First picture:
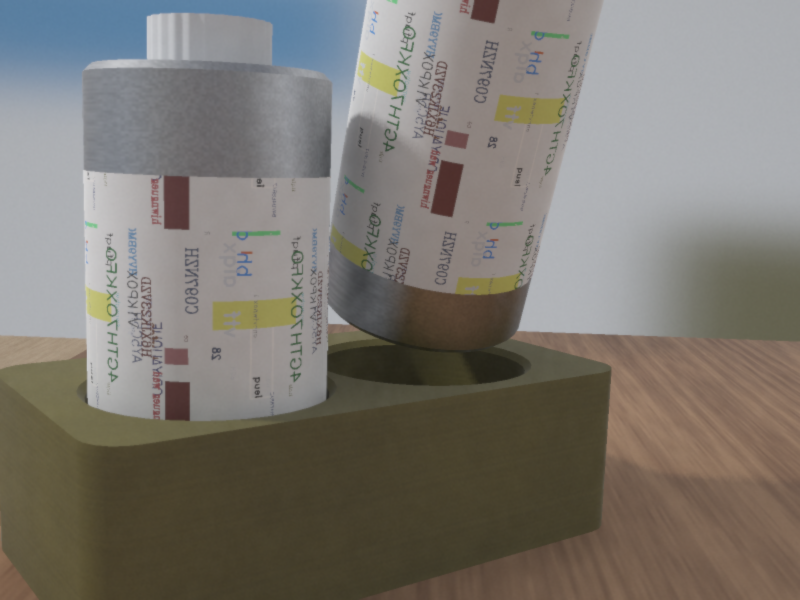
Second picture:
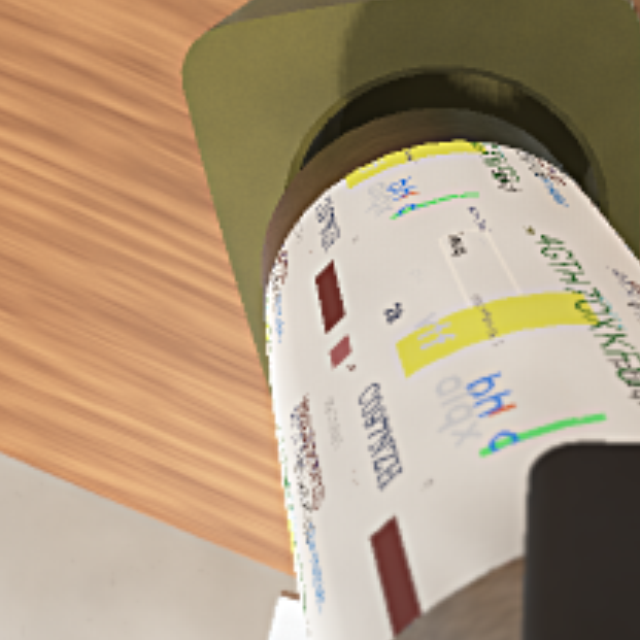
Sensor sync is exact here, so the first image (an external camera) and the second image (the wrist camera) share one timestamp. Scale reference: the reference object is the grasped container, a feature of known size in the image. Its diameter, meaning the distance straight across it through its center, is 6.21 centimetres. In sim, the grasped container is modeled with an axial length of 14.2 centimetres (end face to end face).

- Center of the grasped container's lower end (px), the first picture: (419, 306)
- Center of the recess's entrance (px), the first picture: (421, 359)
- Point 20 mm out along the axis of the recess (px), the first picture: (423, 295)
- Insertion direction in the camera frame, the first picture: [-0.03, 0.99, 0.16]
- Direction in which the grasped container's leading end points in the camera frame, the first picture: [-0.18, 0.89, 0.41]
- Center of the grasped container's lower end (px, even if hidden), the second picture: (423, 255)
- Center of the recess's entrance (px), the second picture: (443, 219)
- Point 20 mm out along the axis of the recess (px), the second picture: (432, 265)
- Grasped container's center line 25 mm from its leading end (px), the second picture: (451, 322)
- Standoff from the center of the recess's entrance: 1.63 cm
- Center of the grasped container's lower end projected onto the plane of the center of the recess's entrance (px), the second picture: (433, 219)
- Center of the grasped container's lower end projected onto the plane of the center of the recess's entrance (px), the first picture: (417, 358)

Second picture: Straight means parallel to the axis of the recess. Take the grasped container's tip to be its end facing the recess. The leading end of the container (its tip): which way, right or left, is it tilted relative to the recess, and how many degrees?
Left, 17°

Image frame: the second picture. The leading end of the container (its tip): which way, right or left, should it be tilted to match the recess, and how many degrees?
Right, 17°

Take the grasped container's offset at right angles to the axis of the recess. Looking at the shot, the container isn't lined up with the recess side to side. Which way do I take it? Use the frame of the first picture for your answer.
Right

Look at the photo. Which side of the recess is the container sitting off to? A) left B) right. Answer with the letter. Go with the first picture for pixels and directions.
A
